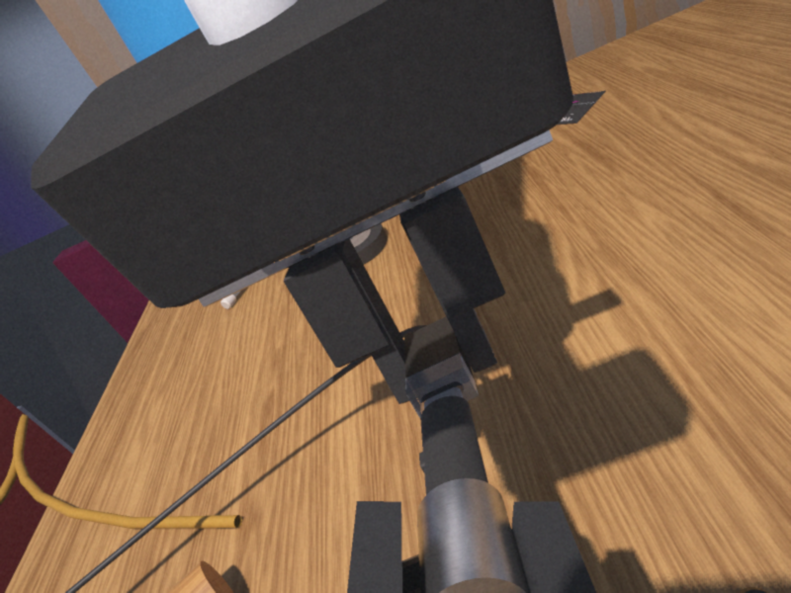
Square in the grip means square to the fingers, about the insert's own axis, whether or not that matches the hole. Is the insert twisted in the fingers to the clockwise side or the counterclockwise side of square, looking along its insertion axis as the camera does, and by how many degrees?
the counterclockwise side, 28 degrees
